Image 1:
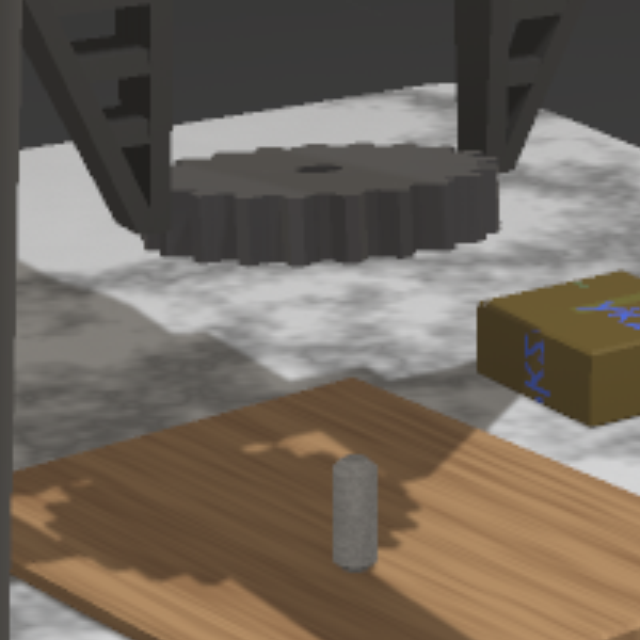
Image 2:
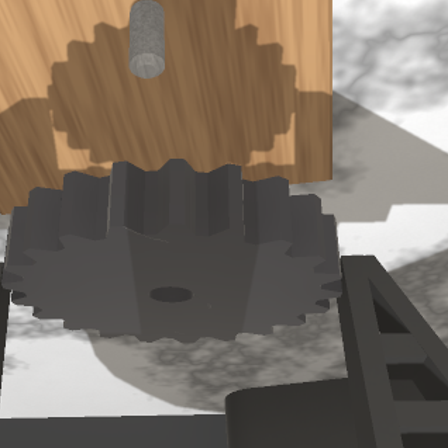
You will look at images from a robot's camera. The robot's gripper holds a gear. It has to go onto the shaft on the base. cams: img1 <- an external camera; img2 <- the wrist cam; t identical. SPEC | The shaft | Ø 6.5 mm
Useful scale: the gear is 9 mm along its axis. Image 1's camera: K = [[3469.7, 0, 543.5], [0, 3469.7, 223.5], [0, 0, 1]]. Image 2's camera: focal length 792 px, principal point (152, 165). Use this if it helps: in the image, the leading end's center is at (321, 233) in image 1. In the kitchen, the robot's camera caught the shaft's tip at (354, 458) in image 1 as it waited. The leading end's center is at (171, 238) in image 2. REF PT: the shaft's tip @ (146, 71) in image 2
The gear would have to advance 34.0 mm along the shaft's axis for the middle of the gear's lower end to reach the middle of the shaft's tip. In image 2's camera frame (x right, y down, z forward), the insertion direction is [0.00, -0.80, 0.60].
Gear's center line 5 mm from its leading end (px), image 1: (320, 198)
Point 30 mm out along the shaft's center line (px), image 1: (353, 260)
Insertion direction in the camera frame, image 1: [-0.01, 0.96, 0.30]
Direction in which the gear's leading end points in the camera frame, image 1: [0.04, 0.99, 0.17]
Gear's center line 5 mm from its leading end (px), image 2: (171, 268)
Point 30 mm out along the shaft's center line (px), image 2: (146, 209)
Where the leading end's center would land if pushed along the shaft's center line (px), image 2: (168, 79)
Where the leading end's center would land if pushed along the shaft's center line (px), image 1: (324, 458)
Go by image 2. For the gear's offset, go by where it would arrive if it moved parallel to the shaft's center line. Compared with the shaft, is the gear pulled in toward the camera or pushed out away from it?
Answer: Pushed out
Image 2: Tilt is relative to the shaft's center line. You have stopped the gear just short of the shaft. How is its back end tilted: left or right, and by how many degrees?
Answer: Left, 2°
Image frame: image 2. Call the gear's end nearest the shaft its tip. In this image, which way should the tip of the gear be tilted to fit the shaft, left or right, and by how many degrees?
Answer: Left, 2 degrees
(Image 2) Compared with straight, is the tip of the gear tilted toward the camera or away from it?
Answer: The tip is tilted 8° toward the camera.
